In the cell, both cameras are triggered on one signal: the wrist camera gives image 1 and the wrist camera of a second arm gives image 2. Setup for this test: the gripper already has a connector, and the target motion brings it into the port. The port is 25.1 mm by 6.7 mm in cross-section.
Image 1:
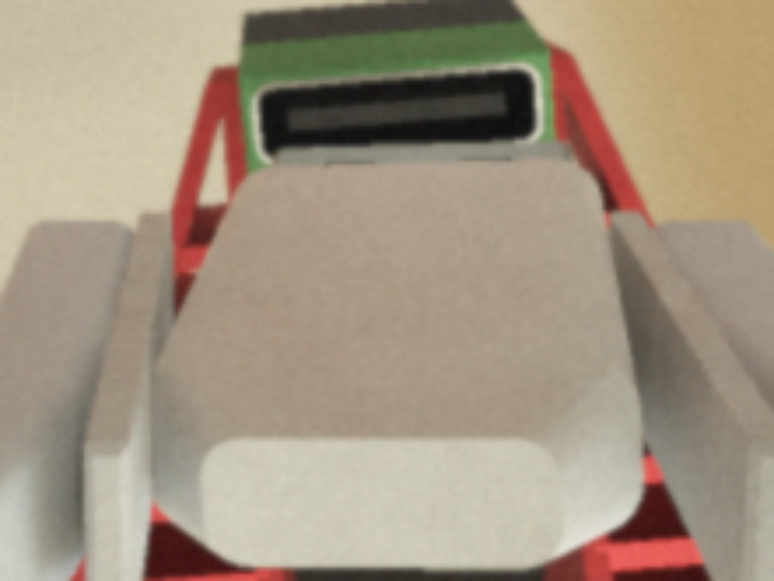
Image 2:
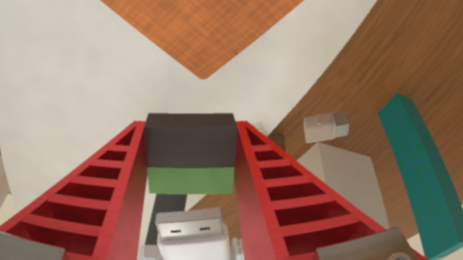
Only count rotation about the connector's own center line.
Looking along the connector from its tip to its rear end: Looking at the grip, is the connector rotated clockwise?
Yes
